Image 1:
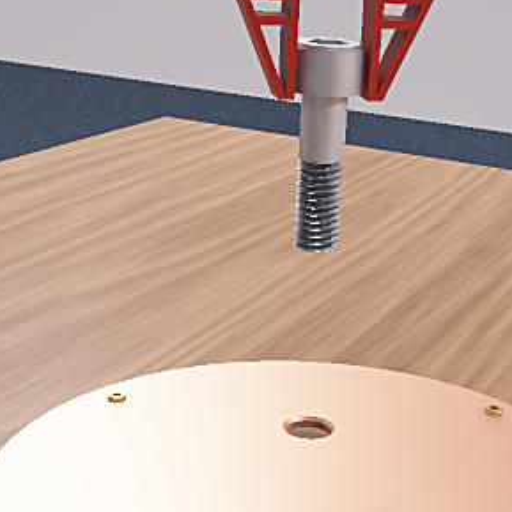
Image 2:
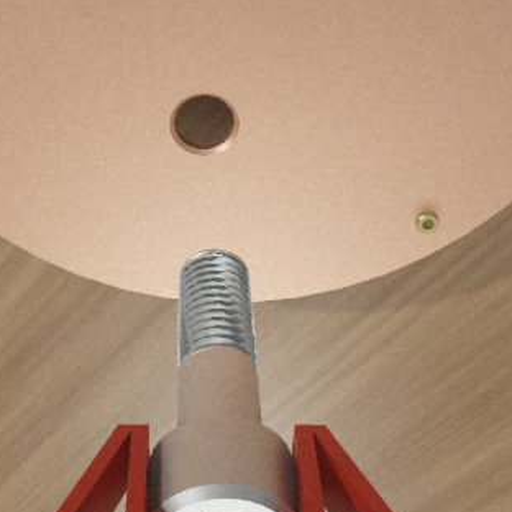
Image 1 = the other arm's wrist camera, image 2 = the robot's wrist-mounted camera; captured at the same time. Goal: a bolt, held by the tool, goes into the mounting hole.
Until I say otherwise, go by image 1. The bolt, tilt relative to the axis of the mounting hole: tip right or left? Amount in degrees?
0°
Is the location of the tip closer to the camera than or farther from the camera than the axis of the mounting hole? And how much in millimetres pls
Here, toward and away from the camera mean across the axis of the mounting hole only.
Farther, 0.1 mm
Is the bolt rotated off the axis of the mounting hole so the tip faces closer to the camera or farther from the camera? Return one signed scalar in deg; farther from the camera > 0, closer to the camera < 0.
0
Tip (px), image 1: x=315, y=247
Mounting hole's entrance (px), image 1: x=308, y=427
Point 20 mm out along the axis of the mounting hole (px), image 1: x=313, y=349
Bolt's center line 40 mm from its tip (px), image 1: x=327, y=61
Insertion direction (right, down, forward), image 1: [-0.05, 0.91, 0.42]
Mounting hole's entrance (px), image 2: x=204, y=125
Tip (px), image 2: x=214, y=275
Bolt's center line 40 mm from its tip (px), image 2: x=222, y=510
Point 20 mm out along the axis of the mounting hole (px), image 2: x=205, y=183
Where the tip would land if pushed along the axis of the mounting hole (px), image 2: x=209, y=126
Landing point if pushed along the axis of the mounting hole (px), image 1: x=304, y=426
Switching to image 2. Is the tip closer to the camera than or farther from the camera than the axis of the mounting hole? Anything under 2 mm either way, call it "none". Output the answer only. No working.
none
